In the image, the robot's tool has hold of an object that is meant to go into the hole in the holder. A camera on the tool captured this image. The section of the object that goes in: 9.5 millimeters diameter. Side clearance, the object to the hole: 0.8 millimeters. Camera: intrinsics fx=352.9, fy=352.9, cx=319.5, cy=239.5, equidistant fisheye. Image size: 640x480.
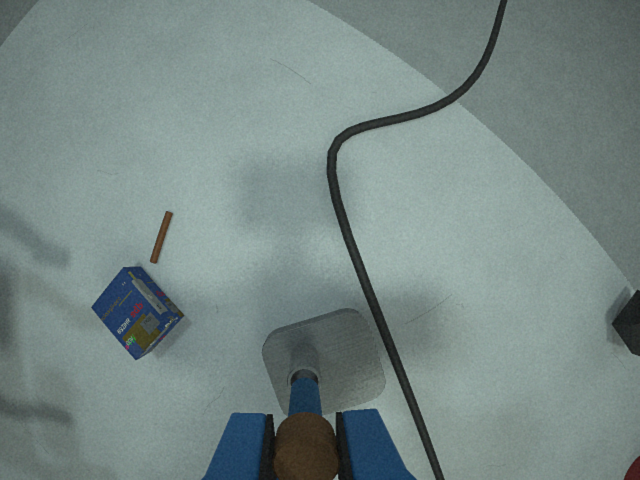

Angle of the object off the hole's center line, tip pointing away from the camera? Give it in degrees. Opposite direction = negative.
1

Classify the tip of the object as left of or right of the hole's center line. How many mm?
0.2 mm right

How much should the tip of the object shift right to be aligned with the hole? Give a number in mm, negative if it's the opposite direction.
-0.2

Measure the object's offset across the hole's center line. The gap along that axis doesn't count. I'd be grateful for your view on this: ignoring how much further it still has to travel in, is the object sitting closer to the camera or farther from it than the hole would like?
closer

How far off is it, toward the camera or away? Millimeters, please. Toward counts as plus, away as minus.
+5.0 mm
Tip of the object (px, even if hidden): (304, 389)
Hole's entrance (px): (304, 382)
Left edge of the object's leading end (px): (294, 389)
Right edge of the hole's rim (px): (318, 382)
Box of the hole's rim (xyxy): [290, 369, 318, 394]
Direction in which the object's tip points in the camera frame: [-0.05, 0.08, 1.00]
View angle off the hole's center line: 20°
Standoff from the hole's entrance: 21.5 mm
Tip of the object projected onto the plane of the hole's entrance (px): (304, 370)
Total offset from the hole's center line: 5.1 mm
